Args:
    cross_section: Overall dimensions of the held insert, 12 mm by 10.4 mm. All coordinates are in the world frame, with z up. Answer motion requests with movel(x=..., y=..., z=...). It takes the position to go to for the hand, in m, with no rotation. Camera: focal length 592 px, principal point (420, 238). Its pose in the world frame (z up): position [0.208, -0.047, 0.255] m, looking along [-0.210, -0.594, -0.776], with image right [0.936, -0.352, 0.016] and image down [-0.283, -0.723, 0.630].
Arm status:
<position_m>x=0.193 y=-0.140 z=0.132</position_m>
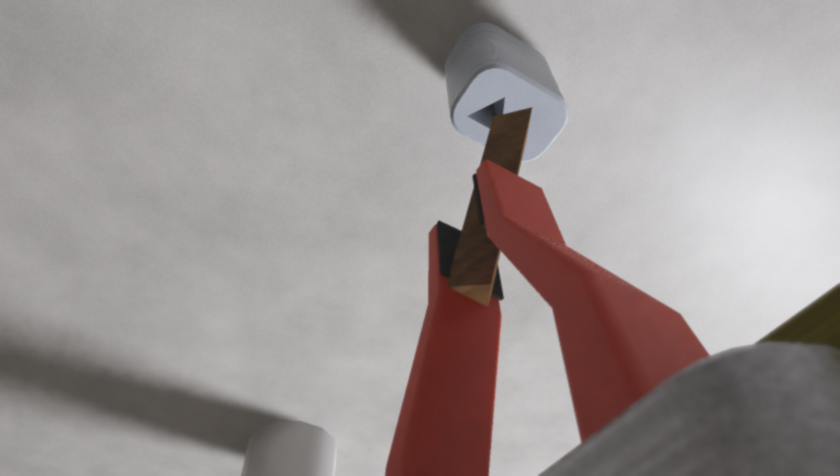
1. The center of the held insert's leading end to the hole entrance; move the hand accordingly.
movel(x=0.186, y=-0.146, z=0.114)
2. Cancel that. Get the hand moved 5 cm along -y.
movel(x=0.193, y=-0.190, z=0.132)
